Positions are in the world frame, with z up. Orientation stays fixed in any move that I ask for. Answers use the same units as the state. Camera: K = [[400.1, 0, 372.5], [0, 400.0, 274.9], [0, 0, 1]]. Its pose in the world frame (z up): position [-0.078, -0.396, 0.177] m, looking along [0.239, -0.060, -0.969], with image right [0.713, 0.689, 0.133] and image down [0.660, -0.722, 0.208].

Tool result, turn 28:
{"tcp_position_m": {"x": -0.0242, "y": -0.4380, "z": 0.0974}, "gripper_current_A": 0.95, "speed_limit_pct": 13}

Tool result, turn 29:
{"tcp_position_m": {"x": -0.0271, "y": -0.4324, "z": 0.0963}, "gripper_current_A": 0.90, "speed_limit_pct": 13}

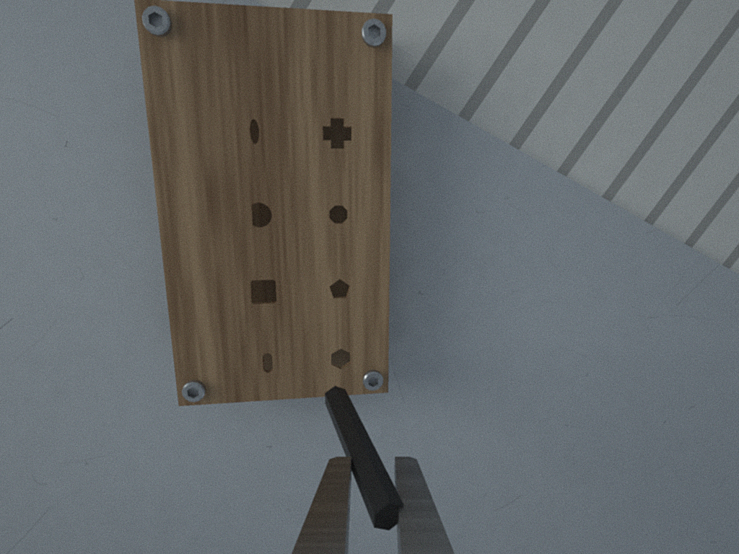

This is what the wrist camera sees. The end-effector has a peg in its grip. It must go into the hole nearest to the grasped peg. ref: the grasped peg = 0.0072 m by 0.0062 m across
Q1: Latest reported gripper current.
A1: 0.90 A
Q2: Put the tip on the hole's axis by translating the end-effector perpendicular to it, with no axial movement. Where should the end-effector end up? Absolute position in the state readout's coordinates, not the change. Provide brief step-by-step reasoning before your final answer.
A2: Now at {"x": -0.0271, "y": -0.4324, "z": 0.0963}
Move by {"x": -0.0013, "y": 0.0052, "z": 0.0000}
x: -0.0271 - 0.0013 = -0.0284
y: -0.4324 + 0.0052 = -0.4272
z: 0.0963 + 0.0000 = 0.0963
Answer: {"x": -0.0284, "y": -0.4272, "z": 0.0963}
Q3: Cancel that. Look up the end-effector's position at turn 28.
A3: {"x": -0.0242, "y": -0.4380, "z": 0.0974}
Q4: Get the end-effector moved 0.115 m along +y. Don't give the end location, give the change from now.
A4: {"x": 0.0000, "y": 0.1150, "z": 0.0000}
